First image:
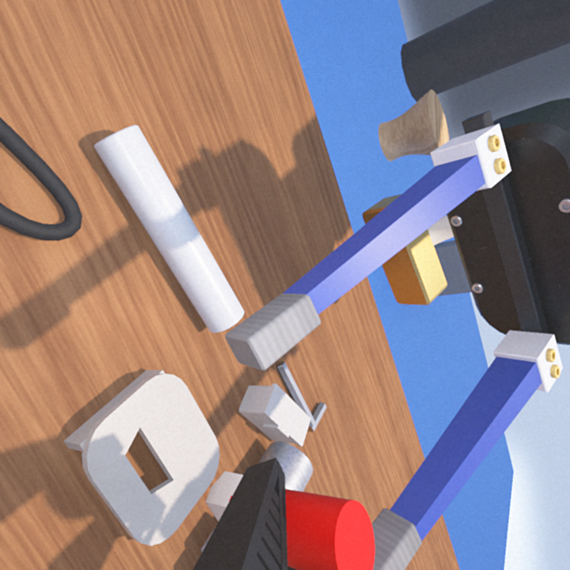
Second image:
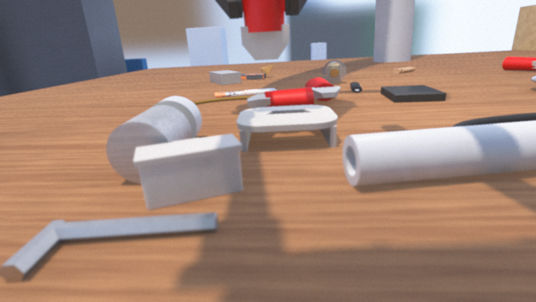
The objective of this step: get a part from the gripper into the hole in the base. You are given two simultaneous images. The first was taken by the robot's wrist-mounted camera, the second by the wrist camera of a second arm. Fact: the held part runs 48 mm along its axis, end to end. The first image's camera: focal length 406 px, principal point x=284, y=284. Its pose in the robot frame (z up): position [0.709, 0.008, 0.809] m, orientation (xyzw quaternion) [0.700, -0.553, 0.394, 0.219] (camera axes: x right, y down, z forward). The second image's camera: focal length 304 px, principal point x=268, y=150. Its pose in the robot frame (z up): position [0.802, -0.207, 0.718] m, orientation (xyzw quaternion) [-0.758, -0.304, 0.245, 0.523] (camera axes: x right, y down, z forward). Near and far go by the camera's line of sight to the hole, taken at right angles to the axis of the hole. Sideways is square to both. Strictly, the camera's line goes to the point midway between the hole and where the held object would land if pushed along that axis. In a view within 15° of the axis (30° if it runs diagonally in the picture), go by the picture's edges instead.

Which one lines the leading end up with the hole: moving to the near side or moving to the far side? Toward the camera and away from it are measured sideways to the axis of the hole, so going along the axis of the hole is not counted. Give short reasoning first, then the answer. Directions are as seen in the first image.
The first image: leading end at x=215, y=506, hole at x=148, y=464
The second image: leading end at x=266, y=59, hole at x=288, y=111
Let g be the gap along the axis, d the offset away from the first image's camera, and s the offset downward in the first image
s ≈ 6.8 mm
In the first image it looks 23.4 mm out along the axis: 0.6 g + 0.8 d - 0.03 s = 23.4
In the second image it looks 27.5 mm out along the axis: 0.98 g - 0.12 d + 0.18 s = 27.5
Solving: g = 27.9 mm, d = 8.6 mm
Answer: near side
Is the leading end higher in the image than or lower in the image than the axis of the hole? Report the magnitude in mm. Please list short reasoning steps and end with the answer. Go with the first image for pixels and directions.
Leading end at x=215, y=506, hole at x=148, y=464
Gap along the axis ≈ 28.0 mm
Pushed straight in, it lands at x=160, y=490
Its miss has a component of 22.3 px toward the bottom of the picture
Scale that way ≈ 3.3 px/mm
Offset = 22.3 / 3.3 = 6.8 mm
Answer: lower, 6.8 mm
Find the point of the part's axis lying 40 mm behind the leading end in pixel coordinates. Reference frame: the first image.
x=327, y=537
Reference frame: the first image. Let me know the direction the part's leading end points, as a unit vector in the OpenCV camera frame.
[-0.79, 0.13, 0.59]
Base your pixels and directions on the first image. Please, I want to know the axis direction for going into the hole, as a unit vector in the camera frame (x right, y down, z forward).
[-0.79, 0.13, 0.59]
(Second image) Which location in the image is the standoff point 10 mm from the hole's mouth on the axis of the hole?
x=288, y=93
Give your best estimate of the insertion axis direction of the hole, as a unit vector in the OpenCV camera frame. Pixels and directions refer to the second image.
[0.05, 0.94, 0.33]
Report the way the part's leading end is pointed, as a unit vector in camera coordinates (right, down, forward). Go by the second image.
[0.05, 0.94, 0.33]
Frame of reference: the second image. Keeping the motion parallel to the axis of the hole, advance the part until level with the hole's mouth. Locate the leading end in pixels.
x=269, y=112
